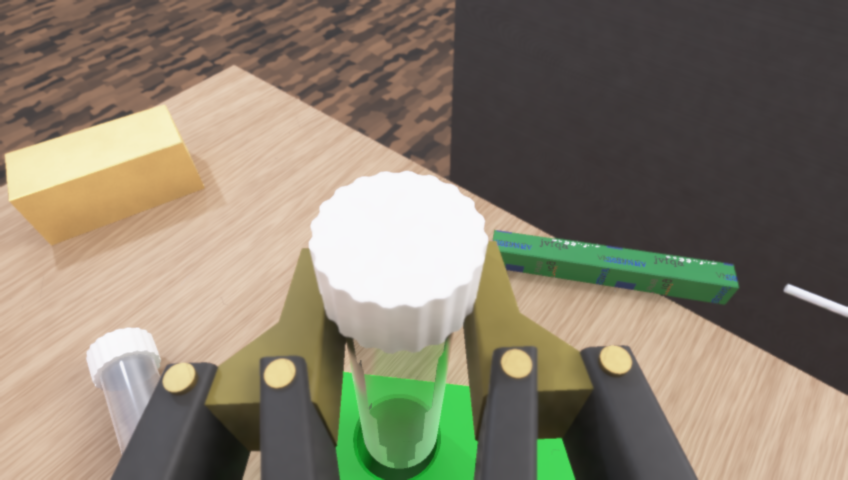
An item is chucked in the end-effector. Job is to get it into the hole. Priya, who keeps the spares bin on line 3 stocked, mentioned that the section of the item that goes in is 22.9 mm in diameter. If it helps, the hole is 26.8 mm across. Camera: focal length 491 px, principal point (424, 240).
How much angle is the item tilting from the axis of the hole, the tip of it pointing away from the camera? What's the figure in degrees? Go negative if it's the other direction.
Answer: +0.7

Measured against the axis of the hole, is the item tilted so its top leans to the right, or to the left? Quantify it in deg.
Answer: Right, 2.8 deg

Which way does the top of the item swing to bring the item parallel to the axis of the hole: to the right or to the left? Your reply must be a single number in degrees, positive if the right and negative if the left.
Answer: -2.8

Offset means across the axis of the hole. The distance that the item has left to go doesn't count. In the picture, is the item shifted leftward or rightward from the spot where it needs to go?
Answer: It's shifted rightward.

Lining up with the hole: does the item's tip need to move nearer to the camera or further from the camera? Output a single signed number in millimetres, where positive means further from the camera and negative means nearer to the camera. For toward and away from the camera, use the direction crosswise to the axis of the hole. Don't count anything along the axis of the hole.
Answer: +2
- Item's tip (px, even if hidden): (400, 430)
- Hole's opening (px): (397, 436)
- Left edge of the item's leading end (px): (367, 436)
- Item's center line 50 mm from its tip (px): (399, 357)
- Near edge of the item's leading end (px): (406, 464)
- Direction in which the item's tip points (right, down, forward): [-0.03, 0.64, 0.77]
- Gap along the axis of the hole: 10 mm
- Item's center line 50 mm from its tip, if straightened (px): (389, 357)
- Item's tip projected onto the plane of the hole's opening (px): (402, 440)
